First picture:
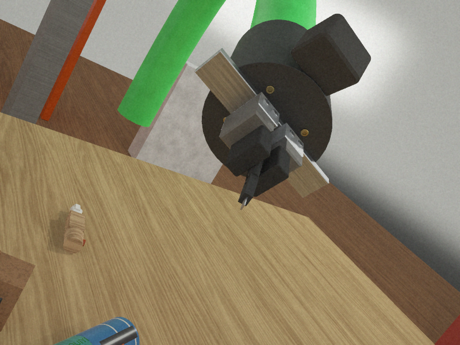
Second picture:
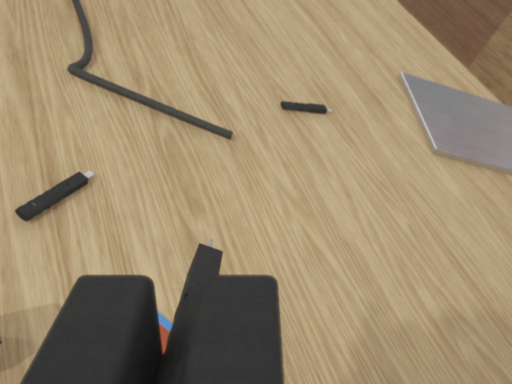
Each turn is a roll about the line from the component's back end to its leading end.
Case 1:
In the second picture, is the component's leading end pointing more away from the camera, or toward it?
Away
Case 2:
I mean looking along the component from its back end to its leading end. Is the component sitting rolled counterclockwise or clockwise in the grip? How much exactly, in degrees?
Clockwise, 22°
